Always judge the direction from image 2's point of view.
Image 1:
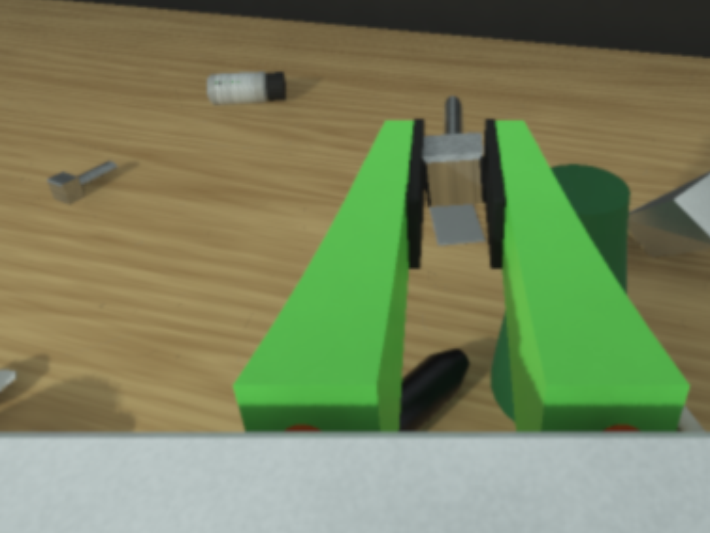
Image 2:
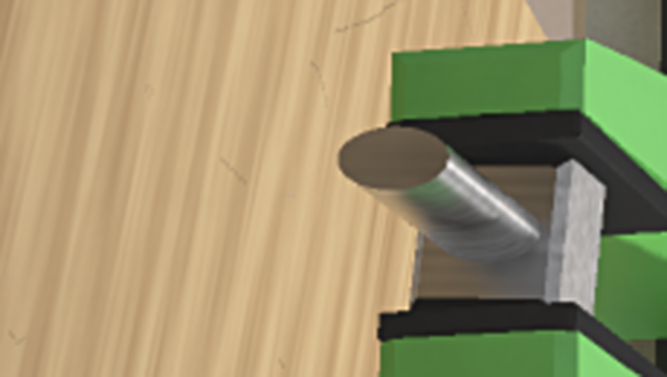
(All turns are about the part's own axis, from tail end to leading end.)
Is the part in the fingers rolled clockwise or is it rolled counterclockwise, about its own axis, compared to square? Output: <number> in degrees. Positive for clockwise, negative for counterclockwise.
5
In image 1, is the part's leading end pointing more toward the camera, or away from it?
Away
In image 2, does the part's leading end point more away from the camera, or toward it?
Toward
